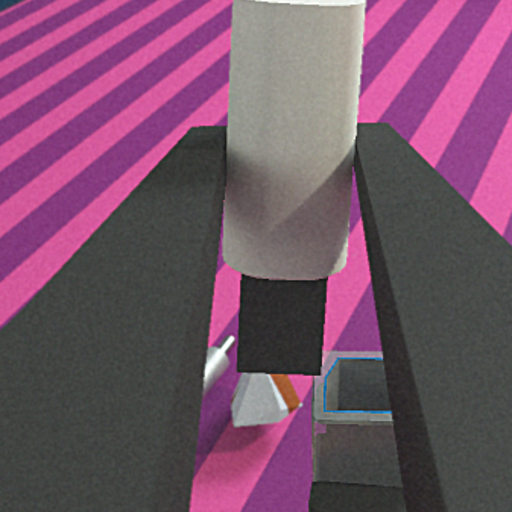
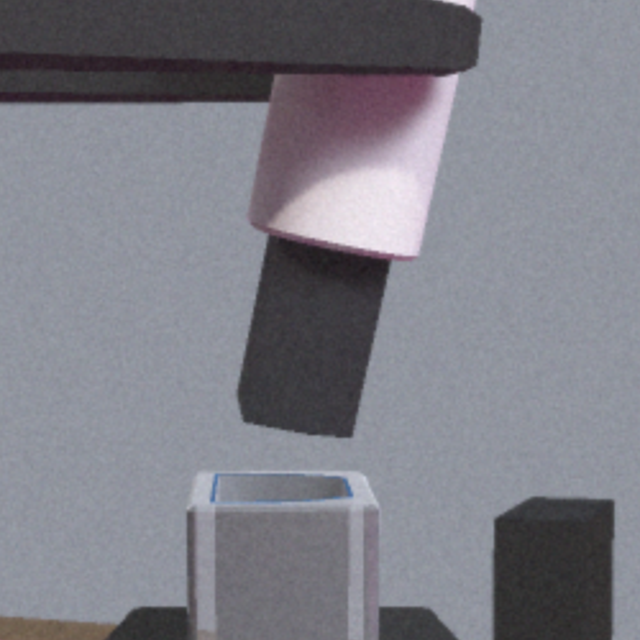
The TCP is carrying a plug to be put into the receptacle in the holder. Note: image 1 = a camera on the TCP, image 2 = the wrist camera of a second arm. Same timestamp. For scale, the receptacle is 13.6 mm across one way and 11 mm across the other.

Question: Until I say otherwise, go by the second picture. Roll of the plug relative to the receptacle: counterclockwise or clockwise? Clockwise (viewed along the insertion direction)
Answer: Counterclockwise

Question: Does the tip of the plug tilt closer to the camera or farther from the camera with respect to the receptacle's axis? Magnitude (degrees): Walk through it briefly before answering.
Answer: If it were straight, the plug would be seen about 83° from end-on
It's seen about 80° from end-on
Its back end leans 83 - 80 = 3° closer to the camera, so its tip points farther from the camera
So: Farther, 3 degrees

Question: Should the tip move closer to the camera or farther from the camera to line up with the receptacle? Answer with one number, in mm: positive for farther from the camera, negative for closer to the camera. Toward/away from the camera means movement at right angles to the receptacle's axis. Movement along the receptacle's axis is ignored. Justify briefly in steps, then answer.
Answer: The second picture: tip at (292, 418), receptacle at (281, 487)
The first picture: tip at (278, 356), receptacle at (369, 384)
Let g be the gap along the axis, d the offset away from the second picture's camera, and s the offset to the right in the second picture
s ≈ 1.1 mm
In the second picture it looks 6.5 mm out along the axis: 0.99 g + 0.17 d = 6.5
In the first picture it looks -14.4 mm across the axis (right is positive): -1.0 d - 0.03 s = -14.4
Solving: g = 4.1 mm, d = 14.4 mm
So: -14.4

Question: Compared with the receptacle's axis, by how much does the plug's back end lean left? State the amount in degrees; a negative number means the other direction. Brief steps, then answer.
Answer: Tip at (292, 418)
30 mm back along its center line: (360, 98)
If it were straight, that would be at (292, 92)
The difference has a component of 67.3 px right
At about 11.02 px/mm, that's 67.3 / 11.02 = 6.1 mm
Its back end leans asin(6.1 / 30) = 12° that way, so its tip points left
So: -12
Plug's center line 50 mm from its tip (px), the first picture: (296, 48)
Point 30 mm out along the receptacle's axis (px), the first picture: (372, 226)
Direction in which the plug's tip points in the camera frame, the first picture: [-0.06, 0.97, 0.22]
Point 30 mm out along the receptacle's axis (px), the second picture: (280, 127)
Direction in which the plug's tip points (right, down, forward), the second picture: [-0.20, 0.95, 0.23]
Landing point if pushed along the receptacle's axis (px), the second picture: (292, 461)
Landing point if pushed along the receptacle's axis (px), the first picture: (279, 376)

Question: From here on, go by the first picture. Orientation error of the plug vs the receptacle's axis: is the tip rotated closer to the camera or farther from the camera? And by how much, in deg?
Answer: Closer, 12 degrees

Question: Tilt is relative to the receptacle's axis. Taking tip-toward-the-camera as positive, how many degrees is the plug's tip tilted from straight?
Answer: 12 degrees
